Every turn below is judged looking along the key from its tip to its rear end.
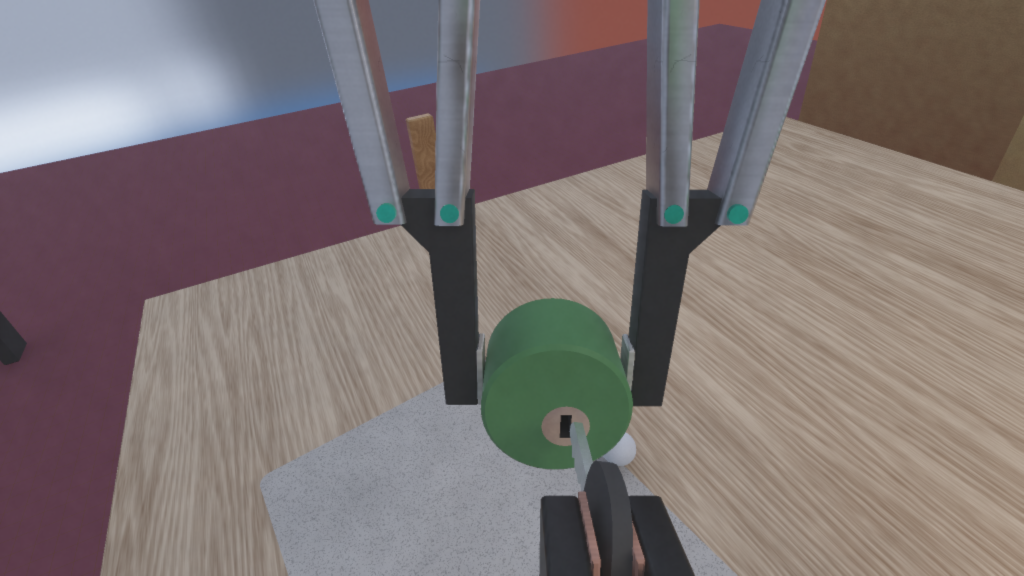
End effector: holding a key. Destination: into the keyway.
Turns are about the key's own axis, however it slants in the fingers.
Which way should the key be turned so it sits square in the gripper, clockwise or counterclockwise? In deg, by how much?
7 degrees clockwise
